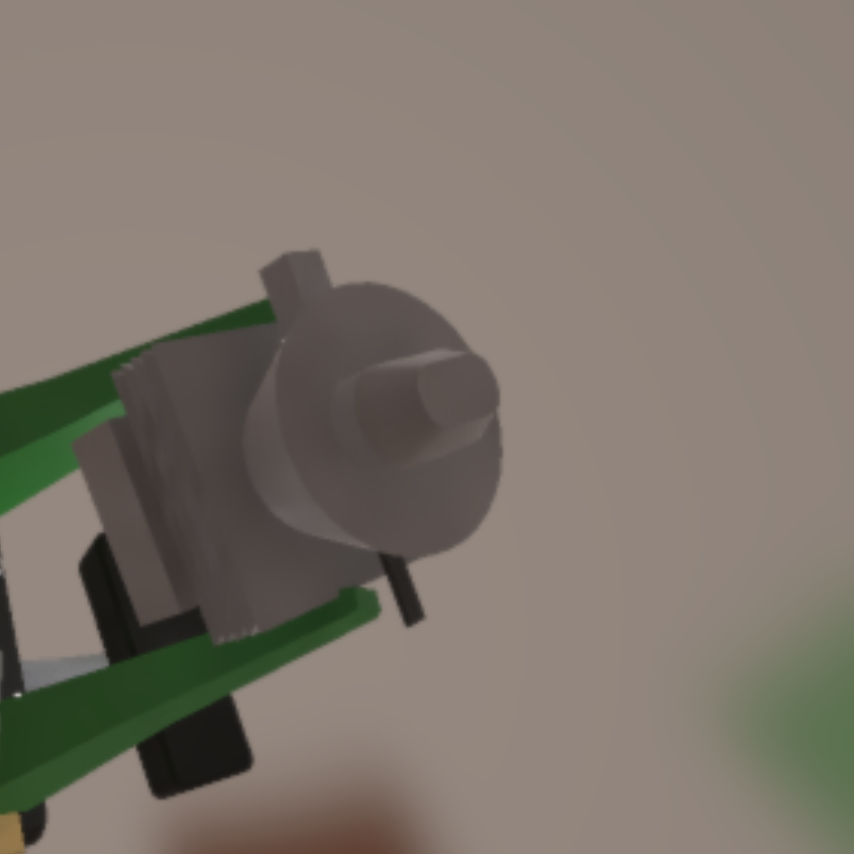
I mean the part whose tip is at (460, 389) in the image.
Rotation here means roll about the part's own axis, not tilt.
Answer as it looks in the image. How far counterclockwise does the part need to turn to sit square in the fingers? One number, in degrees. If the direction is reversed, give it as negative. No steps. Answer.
-16
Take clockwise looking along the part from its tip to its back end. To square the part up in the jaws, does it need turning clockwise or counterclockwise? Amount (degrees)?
16 degrees clockwise
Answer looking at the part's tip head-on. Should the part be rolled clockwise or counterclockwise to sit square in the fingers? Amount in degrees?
16 degrees clockwise
